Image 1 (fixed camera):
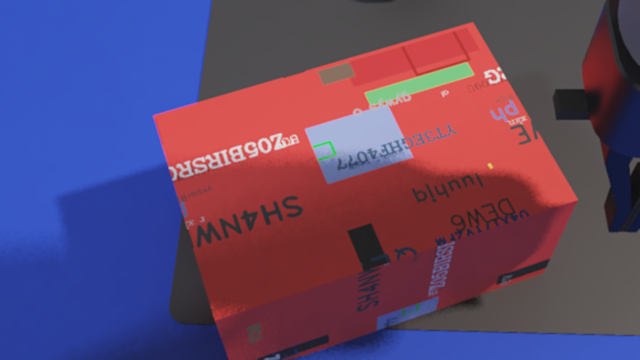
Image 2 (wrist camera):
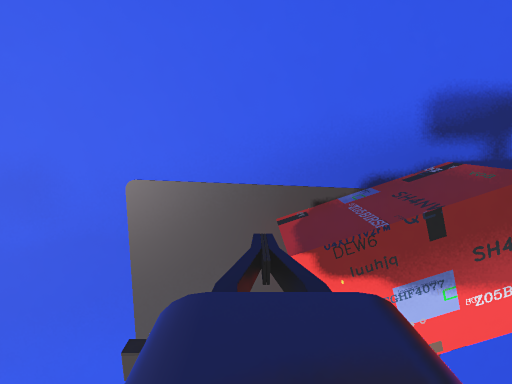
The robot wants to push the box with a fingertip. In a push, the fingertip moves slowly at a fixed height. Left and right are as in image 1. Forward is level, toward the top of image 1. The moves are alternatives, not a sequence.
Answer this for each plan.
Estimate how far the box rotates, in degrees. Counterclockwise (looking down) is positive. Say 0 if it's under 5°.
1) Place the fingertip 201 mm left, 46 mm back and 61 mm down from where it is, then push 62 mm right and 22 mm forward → 20
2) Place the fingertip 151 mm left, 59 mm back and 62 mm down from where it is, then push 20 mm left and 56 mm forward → -21
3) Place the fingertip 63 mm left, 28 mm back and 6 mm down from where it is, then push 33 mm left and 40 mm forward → 0
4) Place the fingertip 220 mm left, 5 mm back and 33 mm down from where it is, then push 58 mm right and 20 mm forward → 0
